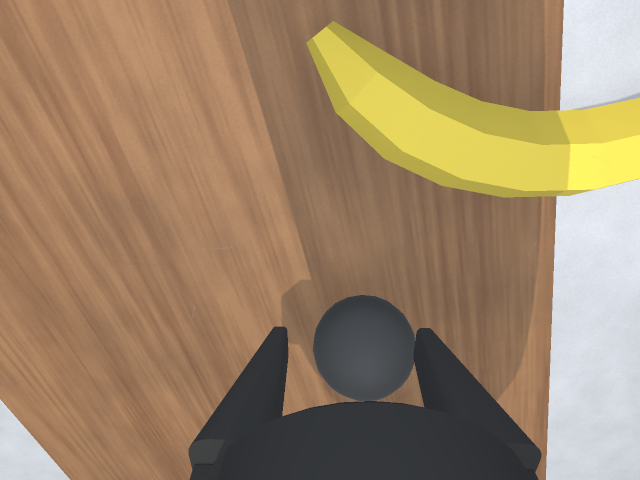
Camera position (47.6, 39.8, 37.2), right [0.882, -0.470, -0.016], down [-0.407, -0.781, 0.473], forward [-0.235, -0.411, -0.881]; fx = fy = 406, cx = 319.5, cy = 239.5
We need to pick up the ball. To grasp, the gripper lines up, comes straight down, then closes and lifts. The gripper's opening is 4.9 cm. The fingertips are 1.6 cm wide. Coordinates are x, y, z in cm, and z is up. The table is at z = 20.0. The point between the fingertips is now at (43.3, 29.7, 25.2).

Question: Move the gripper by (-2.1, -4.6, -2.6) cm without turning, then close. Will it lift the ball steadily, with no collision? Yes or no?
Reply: No

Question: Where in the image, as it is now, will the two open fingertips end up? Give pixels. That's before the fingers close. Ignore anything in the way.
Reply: (302, 382) and (400, 383)

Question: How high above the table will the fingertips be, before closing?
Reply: 2.6 cm

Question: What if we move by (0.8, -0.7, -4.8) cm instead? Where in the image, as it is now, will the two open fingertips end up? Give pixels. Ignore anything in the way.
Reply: (317, 278) and (417, 279)

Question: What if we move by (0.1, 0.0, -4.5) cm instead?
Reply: (297, 277) and (398, 277)

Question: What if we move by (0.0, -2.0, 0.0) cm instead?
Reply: (312, 374) and (433, 376)

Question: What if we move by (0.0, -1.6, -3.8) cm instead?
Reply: (310, 308) and (411, 309)

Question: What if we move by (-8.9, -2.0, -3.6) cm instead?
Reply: (169, 378) and (260, 379)

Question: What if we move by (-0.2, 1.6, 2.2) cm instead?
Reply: (251, 359) and (403, 360)

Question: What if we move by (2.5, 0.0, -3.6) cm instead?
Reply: (342, 267) and (451, 267)
